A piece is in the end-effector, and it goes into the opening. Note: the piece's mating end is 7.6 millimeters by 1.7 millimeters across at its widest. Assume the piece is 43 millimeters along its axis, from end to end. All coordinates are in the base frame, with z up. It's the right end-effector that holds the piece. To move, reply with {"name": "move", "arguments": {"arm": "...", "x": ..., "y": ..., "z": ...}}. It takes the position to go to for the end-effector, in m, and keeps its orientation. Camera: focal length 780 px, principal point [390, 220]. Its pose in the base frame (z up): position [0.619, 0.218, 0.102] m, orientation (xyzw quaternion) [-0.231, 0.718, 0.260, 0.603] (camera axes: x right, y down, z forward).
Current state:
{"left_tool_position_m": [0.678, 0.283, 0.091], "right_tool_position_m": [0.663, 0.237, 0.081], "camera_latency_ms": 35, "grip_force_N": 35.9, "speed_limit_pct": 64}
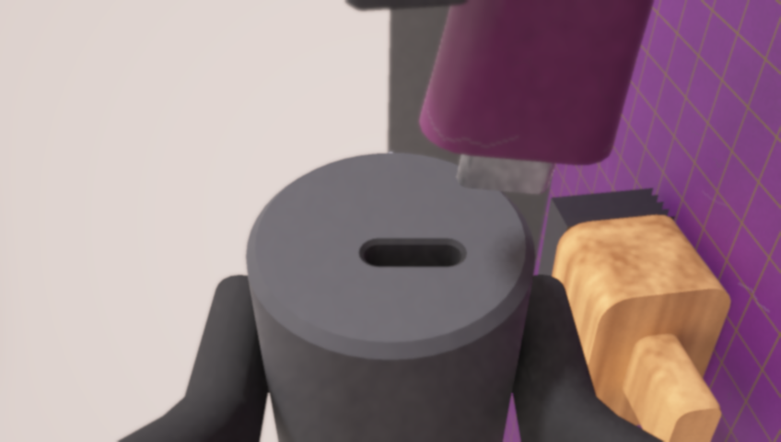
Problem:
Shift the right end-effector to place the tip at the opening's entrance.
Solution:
{"name": "move", "arguments": {"arm": "right", "x": 0.664, "y": 0.245, "z": 0.088}}

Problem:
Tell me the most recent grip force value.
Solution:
35.9 N
